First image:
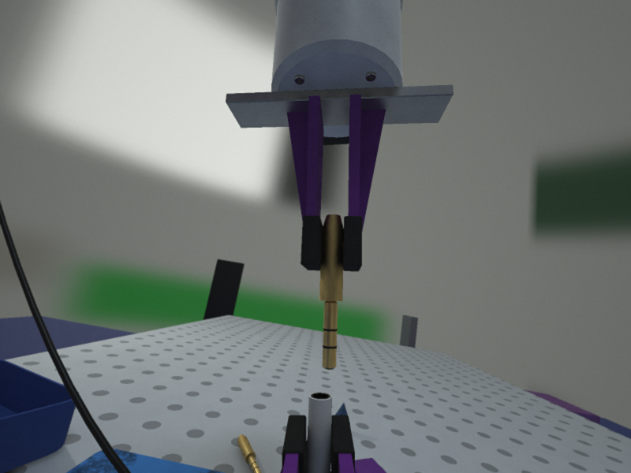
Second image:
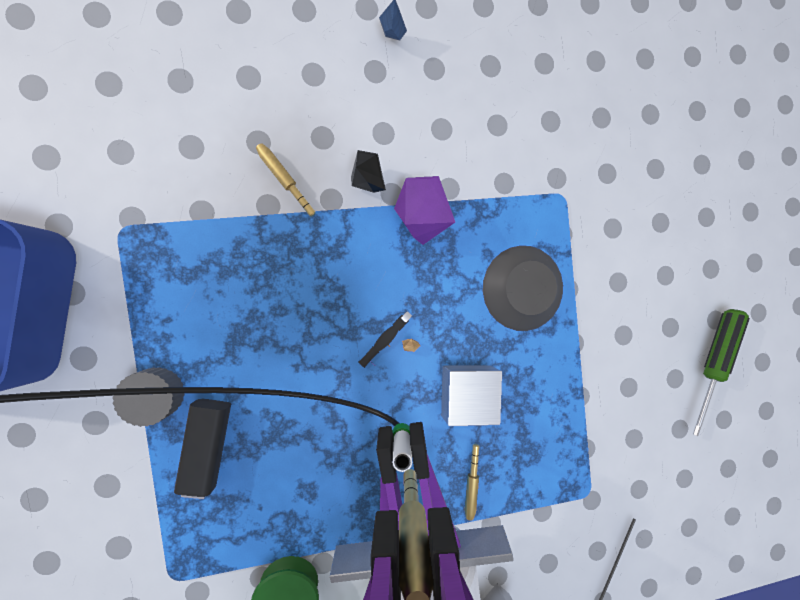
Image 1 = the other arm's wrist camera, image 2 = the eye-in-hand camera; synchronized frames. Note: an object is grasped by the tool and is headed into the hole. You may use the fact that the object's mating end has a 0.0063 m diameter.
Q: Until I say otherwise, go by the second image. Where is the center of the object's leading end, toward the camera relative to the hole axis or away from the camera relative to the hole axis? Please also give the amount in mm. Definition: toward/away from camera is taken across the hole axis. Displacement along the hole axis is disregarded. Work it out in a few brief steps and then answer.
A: The second image: tip at [409, 474], hole at [402, 462]
The first image: tip at [329, 368], hole at [320, 396]
Let g be the gap along the axis, d the offset away from the second image's camera, and s the offset to the right in the second image
s ≈ 3.6 mm
In the second image it looks 5.5 mm out along the axis: 0.43 g + 0.9 d - 0.02 s = 5.5
In the first image it looks 11.1 mm out along the axis: 0.96 g - 0.29 d - 0.03 s = 11.1
Solving: g = 11.8 mm, d = 0.5 mm
Answer: 0.5 mm away
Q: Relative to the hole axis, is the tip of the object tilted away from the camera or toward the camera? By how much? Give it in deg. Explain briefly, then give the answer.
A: Tip at [409, 474]
50 mm back along its center line: [414, 549]
If it were straight, that would be at [413, 544]
The difference has a component of 5.0 px away from the camera
At about 2.75 px/mm, that's 5.0 / 2.75 = 1.8 mm
Its rear end leans asin(1.8 / 50) = 2° that way, so its tip points toward the camera
Answer: 2° toward
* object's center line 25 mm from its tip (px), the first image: [330, 311]
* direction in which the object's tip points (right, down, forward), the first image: [-0.04, 0.99, -0.16]
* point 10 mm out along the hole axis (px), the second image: [402, 471]
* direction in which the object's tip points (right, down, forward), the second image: [-0.02, -0.07, 1.00]
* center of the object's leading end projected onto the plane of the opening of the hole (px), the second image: [409, 463]
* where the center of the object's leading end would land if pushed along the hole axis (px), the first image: [328, 397]
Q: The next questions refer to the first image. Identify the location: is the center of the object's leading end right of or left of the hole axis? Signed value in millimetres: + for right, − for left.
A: 3.5
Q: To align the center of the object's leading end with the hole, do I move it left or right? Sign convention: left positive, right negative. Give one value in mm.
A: 3.5
